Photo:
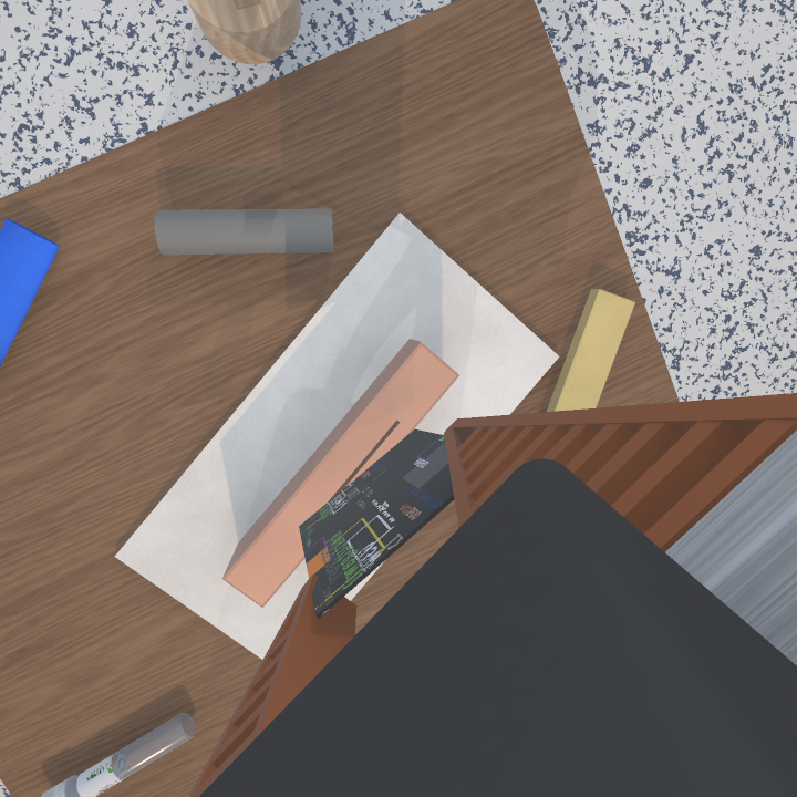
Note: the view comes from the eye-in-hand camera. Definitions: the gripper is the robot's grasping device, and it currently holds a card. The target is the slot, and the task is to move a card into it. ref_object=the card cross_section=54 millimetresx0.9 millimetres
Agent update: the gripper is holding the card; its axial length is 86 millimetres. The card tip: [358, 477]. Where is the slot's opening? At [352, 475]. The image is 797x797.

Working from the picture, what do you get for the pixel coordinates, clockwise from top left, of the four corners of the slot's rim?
[395, 421], [398, 423], [309, 529], [306, 527]
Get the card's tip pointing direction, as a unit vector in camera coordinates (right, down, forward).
[-0.21, 0.00, 0.98]
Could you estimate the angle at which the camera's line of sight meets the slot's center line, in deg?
16
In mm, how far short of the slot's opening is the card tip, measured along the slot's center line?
11 mm
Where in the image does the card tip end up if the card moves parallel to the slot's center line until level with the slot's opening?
[357, 469]
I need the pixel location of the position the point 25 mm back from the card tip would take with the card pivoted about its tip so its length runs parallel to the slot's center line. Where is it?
[361, 499]
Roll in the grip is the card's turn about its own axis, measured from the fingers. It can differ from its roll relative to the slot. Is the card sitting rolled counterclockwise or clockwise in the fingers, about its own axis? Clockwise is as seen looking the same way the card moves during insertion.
clockwise
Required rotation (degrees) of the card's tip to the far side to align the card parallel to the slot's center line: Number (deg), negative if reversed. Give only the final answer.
-7
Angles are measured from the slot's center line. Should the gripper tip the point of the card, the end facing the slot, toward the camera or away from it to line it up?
Toward the camera
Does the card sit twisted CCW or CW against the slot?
It sits twisted 12° CW.
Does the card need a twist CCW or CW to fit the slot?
It needs a 12° twist CCW.
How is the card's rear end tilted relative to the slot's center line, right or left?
right
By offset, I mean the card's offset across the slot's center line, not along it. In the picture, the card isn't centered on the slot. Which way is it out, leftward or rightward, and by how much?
Rightward, 2 mm
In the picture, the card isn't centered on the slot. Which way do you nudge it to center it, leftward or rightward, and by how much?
Leftward, 2 mm
